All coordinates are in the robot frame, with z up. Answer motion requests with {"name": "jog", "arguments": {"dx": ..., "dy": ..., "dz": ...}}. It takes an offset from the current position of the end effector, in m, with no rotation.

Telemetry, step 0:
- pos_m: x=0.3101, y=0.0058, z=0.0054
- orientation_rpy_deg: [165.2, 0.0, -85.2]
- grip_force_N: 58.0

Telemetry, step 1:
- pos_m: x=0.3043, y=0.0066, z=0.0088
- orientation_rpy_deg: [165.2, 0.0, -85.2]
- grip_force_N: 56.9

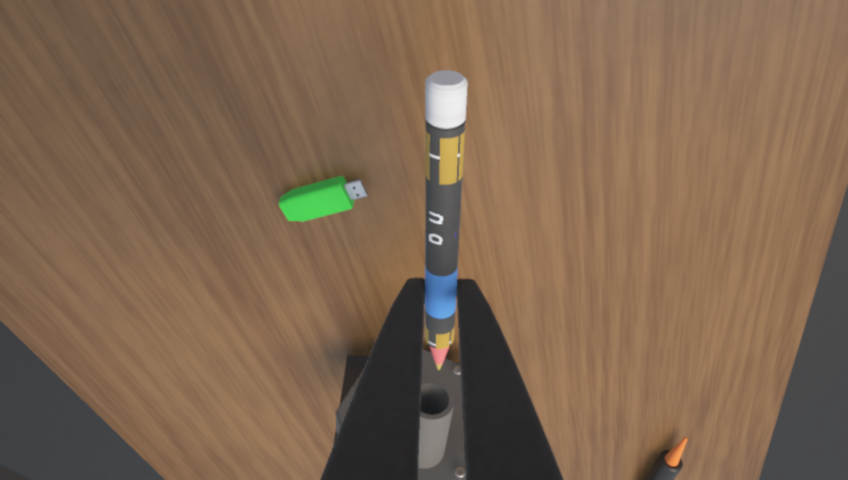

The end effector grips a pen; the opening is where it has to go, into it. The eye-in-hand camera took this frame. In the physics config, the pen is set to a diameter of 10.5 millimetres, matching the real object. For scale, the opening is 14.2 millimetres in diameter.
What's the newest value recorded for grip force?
56.9 N
